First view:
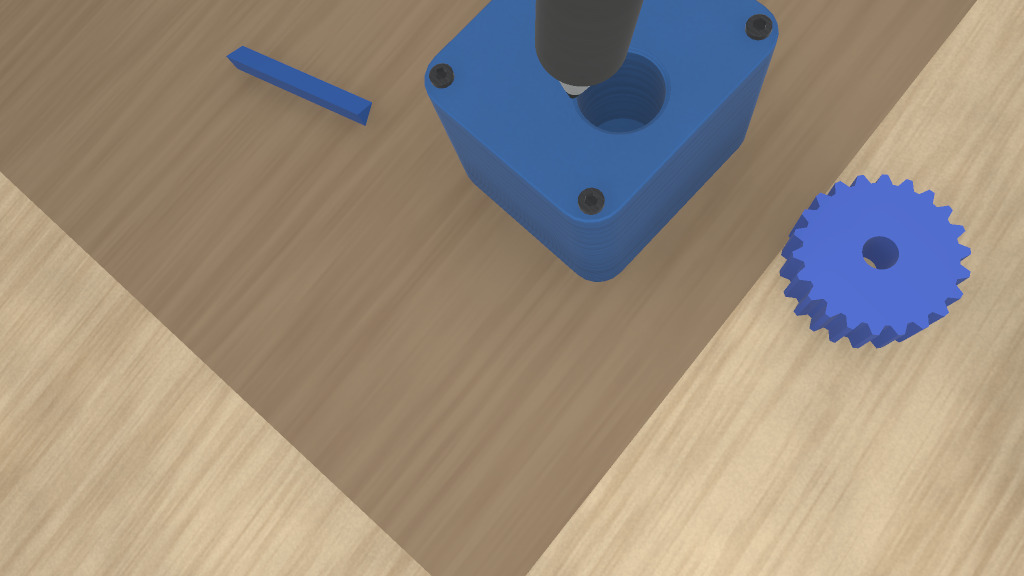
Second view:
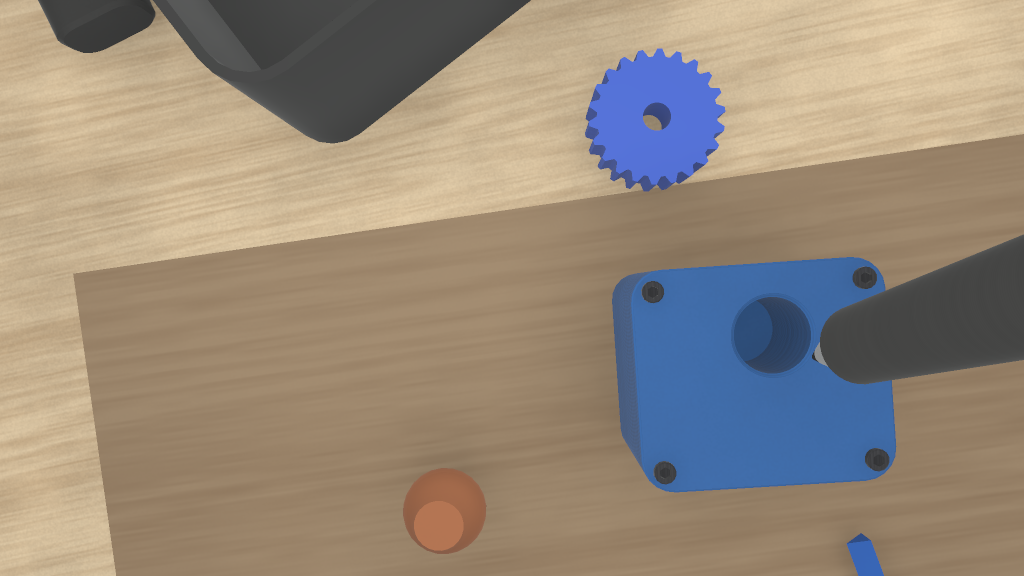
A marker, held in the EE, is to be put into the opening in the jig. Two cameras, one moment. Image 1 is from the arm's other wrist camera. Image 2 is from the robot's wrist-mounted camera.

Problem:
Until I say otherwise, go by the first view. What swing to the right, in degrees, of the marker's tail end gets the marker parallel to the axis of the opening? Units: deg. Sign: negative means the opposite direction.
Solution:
-7
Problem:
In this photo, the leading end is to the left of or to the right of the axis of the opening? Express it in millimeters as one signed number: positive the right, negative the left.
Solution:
-10.4
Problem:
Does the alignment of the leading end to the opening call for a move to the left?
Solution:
no
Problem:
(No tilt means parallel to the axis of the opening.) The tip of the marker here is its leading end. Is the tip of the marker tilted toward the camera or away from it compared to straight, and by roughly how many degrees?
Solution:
Away from the camera, 8°
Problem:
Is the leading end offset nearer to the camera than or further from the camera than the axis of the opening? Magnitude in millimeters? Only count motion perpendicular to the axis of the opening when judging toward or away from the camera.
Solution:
2.0 mm nearer
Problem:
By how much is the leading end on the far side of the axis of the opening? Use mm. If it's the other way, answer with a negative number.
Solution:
-2.0
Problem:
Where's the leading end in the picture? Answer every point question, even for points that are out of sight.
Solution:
[572, 94]
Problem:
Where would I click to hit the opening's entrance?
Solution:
[620, 89]
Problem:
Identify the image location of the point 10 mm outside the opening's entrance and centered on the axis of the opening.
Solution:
[620, 65]
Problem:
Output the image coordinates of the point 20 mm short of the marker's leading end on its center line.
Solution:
[579, 57]
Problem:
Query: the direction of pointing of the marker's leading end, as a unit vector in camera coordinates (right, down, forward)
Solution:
[0.02, 0.12, 0.99]
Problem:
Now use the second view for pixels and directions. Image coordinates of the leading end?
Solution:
[815, 356]
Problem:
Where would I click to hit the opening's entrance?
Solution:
[773, 335]
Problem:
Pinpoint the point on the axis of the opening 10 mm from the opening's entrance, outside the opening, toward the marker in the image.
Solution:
[786, 337]
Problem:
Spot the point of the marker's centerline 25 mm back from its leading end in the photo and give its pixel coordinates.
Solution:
[856, 345]
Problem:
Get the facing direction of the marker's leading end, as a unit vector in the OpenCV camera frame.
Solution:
[0.02, 0.18, 0.98]
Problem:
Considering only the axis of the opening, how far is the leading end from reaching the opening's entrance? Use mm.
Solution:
3.4 mm
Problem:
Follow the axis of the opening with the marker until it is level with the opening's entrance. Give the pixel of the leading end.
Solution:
[810, 355]
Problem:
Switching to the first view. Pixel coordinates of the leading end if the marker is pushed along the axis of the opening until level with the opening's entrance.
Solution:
[573, 102]
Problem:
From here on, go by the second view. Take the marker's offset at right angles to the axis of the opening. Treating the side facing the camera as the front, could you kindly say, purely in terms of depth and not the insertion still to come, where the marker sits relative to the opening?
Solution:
Behind it
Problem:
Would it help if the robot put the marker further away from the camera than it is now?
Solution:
No
